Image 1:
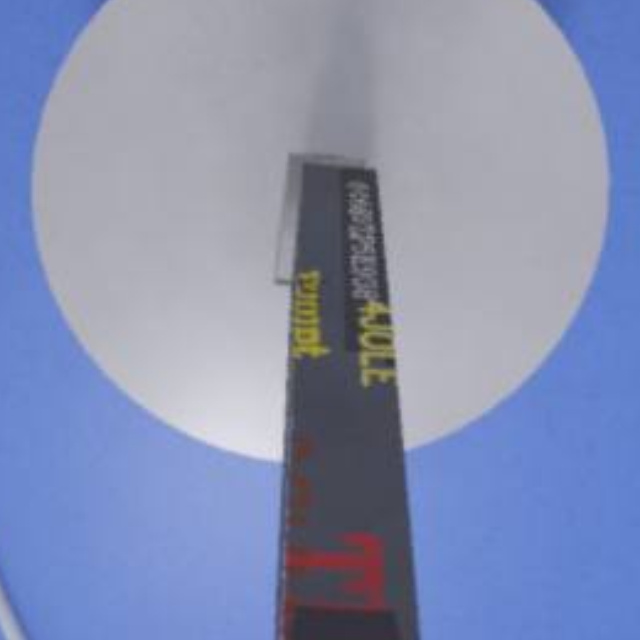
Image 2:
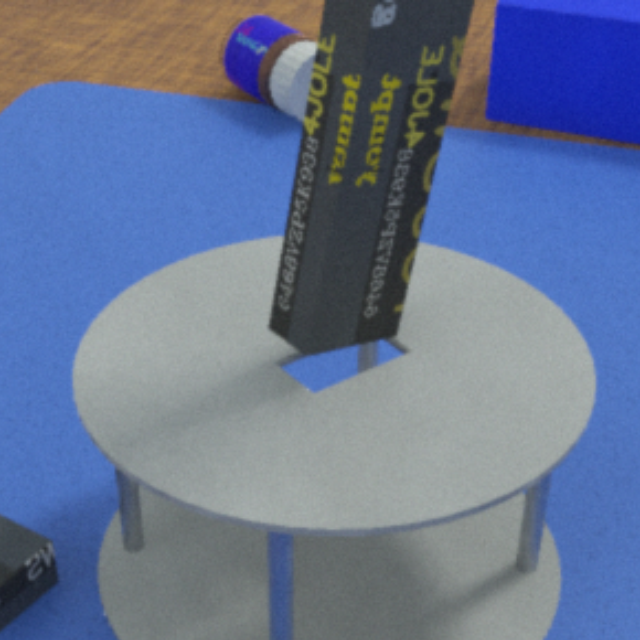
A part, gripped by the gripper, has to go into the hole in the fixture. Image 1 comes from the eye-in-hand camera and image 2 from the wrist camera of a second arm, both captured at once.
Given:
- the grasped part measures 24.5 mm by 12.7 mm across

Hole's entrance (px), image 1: [318, 223]
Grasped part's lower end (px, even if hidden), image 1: [332, 226]
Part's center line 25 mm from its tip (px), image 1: [333, 304]
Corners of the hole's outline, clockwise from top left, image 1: [290, 153], [362, 161], [344, 289], [276, 282]
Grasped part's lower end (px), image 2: [332, 334]
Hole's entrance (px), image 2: [343, 356]
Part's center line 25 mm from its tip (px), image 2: [355, 220]
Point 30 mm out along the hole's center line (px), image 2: [346, 226]
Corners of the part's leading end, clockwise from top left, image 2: [270, 330], [357, 313], [393, 337], [306, 356]
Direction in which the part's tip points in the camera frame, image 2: [-0.15, 0.81, 0.56]
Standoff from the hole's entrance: 5 mm
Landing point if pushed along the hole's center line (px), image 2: [332, 353]
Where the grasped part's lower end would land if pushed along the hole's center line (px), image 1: [331, 218]

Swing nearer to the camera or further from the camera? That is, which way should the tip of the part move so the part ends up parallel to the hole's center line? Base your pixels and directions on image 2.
Further

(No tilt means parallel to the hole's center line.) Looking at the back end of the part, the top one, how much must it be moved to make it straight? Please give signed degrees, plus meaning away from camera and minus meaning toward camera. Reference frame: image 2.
-7°

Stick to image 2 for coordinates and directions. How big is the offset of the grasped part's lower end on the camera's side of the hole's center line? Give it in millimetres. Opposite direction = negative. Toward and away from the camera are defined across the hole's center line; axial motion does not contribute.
-1

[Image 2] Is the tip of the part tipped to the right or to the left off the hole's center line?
Left

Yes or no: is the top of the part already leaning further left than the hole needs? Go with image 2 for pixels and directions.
no

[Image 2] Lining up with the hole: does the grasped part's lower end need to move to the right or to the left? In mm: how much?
2 mm right

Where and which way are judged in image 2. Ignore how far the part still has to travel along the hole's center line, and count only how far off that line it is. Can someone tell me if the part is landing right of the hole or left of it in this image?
It's landing left of it.

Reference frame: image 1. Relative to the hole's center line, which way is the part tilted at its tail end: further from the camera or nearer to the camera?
Further

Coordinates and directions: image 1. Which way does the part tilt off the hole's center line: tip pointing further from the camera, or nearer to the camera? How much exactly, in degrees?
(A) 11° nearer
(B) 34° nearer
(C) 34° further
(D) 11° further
A
